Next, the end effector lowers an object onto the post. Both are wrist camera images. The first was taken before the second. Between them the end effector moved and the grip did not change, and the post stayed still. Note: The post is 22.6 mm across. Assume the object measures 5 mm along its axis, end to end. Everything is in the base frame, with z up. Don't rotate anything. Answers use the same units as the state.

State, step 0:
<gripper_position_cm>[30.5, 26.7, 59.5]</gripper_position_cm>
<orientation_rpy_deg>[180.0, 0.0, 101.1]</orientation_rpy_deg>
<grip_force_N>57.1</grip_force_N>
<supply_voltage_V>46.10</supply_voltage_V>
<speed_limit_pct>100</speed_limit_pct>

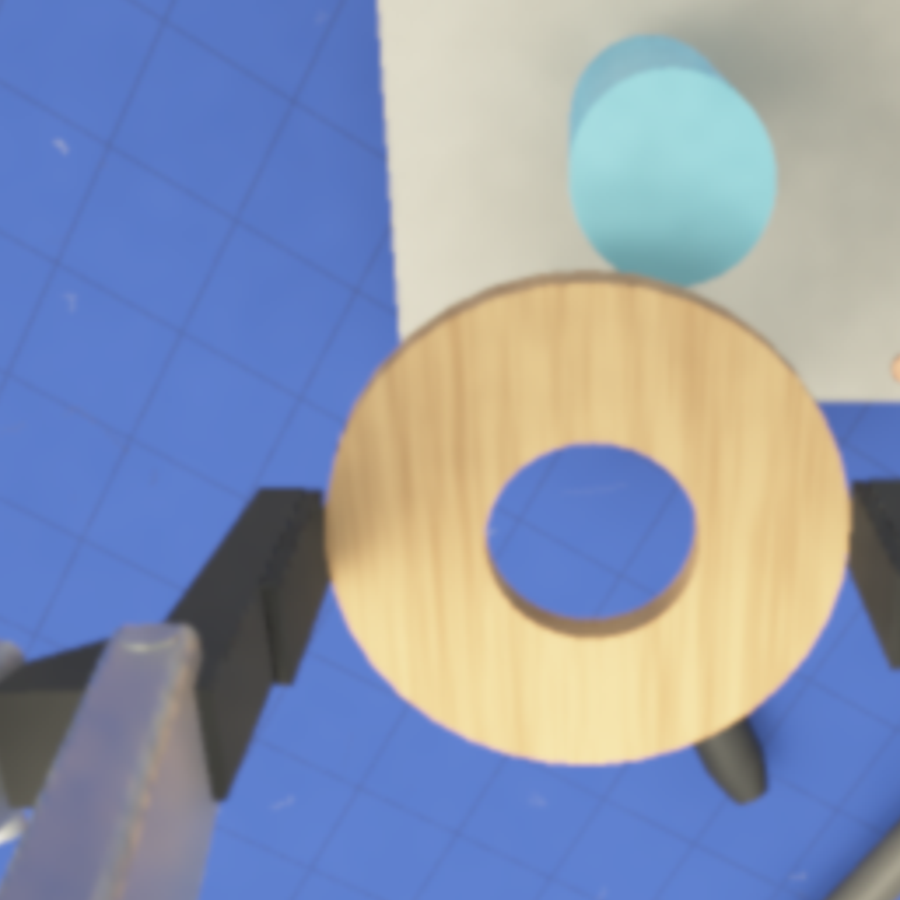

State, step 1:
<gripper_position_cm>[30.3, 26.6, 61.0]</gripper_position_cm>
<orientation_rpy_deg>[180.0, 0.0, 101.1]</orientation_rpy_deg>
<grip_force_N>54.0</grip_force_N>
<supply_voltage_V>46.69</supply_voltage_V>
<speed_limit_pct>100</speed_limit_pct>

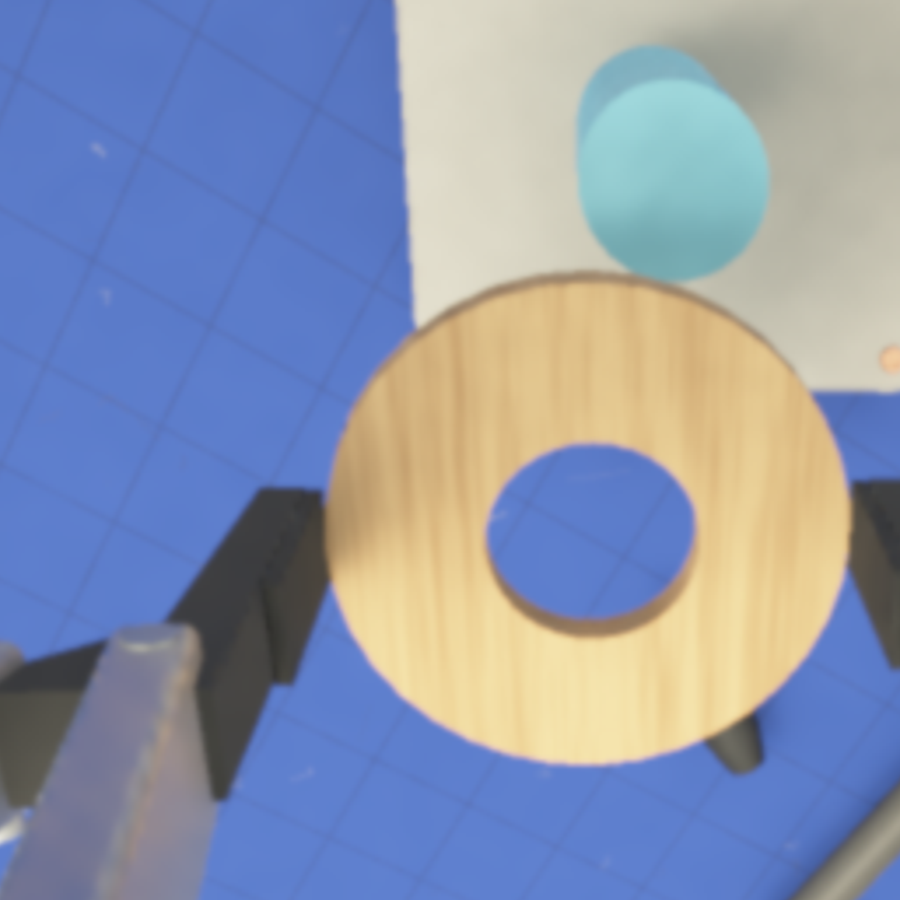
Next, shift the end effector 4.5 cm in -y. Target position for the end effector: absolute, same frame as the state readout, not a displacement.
[30.3, 22.1, 61.0]
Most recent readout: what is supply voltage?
46.69 V
